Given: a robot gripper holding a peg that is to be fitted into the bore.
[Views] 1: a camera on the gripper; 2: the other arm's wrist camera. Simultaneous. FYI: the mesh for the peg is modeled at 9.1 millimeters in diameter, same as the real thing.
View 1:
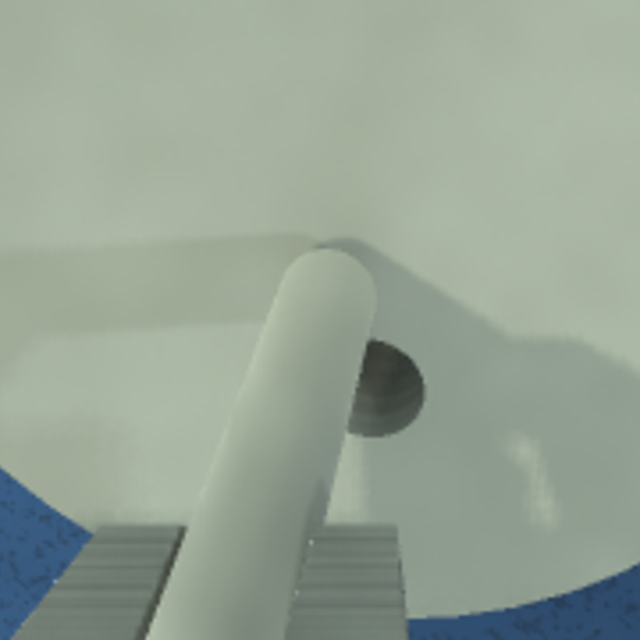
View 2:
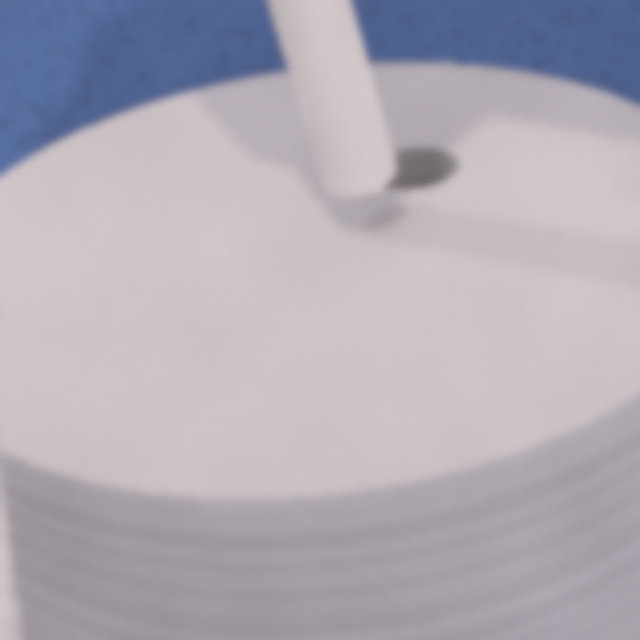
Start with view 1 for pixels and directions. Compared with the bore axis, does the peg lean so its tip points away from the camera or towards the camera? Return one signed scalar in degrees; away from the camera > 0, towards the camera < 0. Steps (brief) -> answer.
If it were straight, the peg would be seen about 29° from end-on
It's seen about 19° from end-on
Its back end leans 29 - 19 = 10° towards the camera, so its tip points away from the camera
So: 10
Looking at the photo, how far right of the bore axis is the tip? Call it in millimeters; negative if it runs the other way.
-5.8
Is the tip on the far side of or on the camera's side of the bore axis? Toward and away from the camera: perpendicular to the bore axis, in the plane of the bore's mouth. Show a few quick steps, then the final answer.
View 1: tip at [329, 293], bore at [368, 389]
View 2: tip at [361, 178], bore at [414, 168]
Let g be the gap along the axis, d the offset away from view 1's camera, and s the offset to the right in view 1
s ≈ -5.8 mm
In view 1 it looks -8.0 mm out along the axis: 0.52 g + 0.85 d + 0.02 s = -8.0
In view 2 it looks -0.6 mm out along the axis: 0.88 g + 0.29 d + 0.36 s = -0.6
Solving: g = 5.9 mm, d = -12.9 mm
So: Camera's side
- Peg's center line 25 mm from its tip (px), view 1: [300, 387]
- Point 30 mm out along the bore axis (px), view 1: [333, 560]
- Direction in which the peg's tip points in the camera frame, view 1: [-0.02, -0.49, 0.87]
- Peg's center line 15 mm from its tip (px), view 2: [331, 78]
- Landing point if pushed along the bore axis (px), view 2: [367, 221]
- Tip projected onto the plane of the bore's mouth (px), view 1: [336, 263]
